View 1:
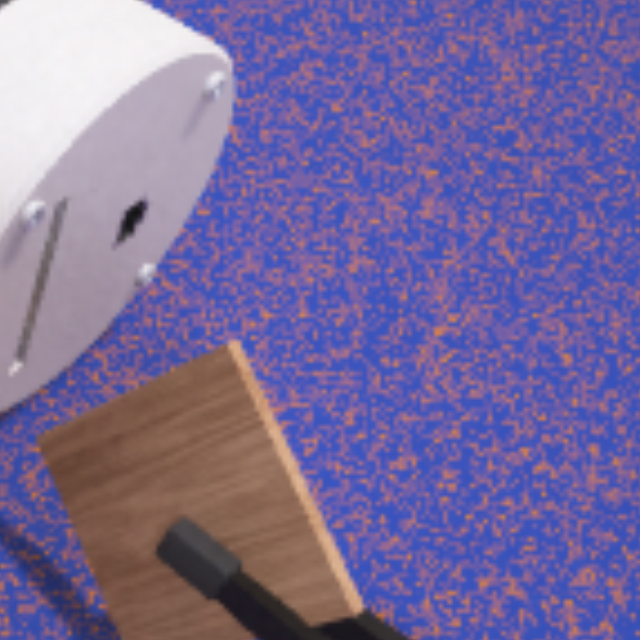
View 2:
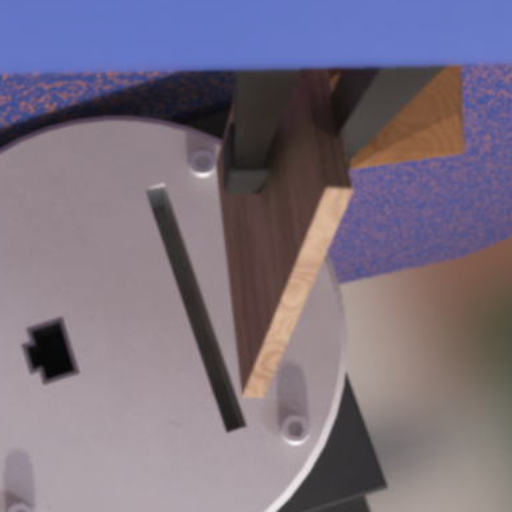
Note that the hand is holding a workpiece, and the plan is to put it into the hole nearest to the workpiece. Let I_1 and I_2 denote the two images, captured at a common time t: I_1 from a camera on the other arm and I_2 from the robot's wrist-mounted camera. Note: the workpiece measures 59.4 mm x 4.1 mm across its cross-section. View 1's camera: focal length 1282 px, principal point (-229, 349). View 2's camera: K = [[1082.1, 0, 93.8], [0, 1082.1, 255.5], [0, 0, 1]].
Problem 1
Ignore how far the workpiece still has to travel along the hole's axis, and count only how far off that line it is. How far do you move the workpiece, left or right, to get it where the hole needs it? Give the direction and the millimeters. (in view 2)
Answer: 7.8 mm left
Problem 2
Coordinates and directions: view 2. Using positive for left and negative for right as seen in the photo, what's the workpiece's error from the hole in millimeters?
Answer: -7.8 mm
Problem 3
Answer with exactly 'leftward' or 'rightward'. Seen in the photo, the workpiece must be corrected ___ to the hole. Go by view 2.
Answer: leftward
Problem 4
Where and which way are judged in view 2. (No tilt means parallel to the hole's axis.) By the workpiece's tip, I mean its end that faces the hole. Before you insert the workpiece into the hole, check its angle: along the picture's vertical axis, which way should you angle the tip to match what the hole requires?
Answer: Up
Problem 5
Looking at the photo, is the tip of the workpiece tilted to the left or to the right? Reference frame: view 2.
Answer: To the left.
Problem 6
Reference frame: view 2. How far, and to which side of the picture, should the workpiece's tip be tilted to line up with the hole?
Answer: 9° to the right
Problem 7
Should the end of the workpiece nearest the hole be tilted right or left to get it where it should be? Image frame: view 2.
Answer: right
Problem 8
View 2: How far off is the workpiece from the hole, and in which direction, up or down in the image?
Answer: 2.2 mm up
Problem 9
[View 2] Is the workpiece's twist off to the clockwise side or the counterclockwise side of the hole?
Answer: clockwise
